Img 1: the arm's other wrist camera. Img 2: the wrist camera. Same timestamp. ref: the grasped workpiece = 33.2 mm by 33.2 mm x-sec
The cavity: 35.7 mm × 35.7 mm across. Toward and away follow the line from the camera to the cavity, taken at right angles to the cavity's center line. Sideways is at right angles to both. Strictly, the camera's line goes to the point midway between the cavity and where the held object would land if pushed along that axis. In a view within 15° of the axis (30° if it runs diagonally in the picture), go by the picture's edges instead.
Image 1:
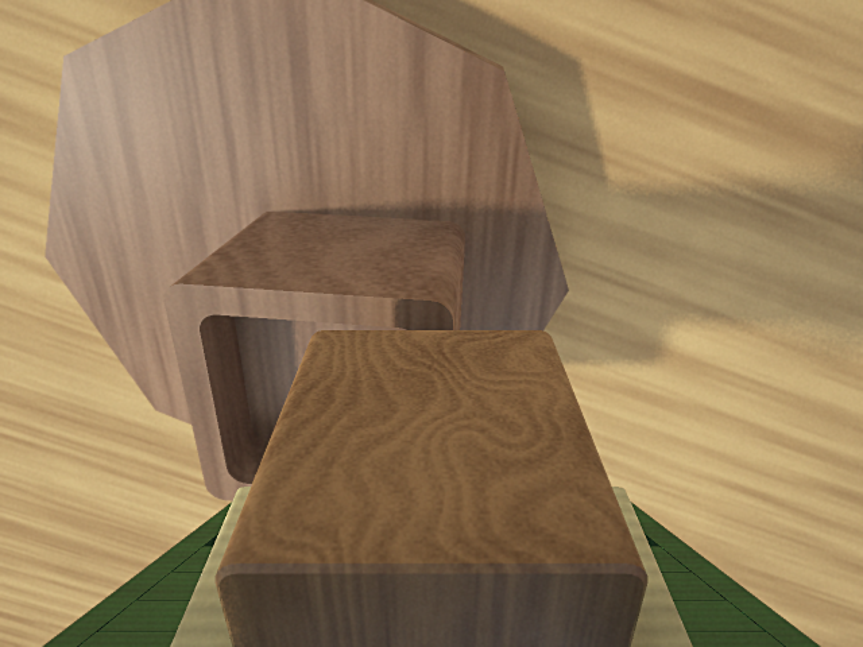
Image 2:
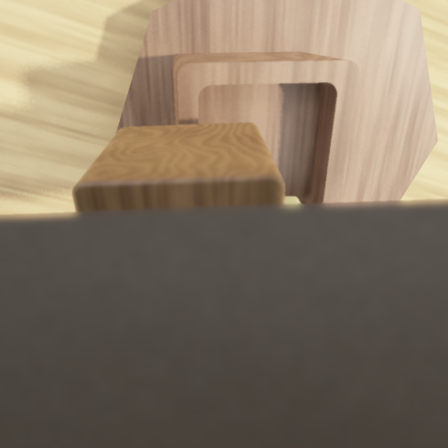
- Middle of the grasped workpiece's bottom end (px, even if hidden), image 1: (431, 426)
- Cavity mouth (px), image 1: (314, 413)
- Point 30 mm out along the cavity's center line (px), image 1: (244, 561)
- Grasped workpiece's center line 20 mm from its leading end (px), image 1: (431, 533)
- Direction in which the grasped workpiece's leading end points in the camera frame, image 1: [0.00, -0.46, 0.89]
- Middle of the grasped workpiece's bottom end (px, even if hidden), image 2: (191, 191)
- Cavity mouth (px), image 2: (265, 154)
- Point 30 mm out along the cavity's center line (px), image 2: (299, 195)
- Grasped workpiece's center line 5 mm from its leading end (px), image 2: (190, 198)
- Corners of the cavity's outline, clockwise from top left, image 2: (197, 85), (339, 82), (322, 212), (200, 218)
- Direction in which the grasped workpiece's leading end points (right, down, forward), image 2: [-0.01, -0.48, 0.88]
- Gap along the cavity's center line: 8.5 mm
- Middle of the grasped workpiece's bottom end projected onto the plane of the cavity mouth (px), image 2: (189, 180)
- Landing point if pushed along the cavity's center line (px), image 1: (436, 393)

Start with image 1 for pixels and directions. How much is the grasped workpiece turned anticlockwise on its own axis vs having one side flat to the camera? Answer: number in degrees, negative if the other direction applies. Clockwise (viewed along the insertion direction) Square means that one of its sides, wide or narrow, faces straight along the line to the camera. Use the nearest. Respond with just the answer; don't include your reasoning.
0

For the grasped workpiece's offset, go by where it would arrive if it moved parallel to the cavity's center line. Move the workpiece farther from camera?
Yes

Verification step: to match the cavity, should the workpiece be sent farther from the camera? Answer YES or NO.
YES

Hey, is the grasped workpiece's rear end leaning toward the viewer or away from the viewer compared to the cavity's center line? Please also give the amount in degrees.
Toward, 2 deg

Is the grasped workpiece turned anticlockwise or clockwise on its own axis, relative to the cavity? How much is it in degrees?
Anticlockwise, 2 deg

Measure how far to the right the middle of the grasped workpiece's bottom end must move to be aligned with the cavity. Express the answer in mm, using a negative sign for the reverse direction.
-18.3

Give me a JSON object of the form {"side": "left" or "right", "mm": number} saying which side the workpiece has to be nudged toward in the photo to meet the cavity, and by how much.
{"side": "left", "mm": 18.3}

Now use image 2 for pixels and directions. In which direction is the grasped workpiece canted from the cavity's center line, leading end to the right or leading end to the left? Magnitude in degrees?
Right, 5 deg

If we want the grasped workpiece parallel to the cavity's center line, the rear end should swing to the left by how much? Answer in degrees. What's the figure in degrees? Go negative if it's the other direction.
-5
